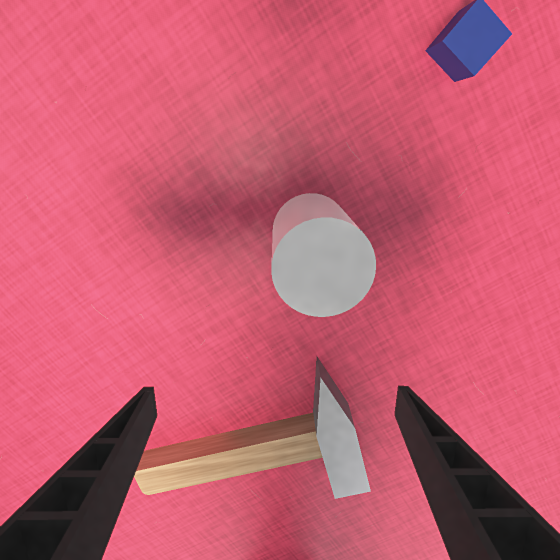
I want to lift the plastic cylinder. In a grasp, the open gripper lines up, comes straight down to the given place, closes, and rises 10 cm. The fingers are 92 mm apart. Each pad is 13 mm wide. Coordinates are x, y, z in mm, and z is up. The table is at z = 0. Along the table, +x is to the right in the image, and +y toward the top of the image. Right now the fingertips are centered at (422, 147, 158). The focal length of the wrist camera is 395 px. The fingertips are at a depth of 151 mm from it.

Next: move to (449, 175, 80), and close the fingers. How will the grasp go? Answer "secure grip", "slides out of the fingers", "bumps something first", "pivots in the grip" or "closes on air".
secure grip
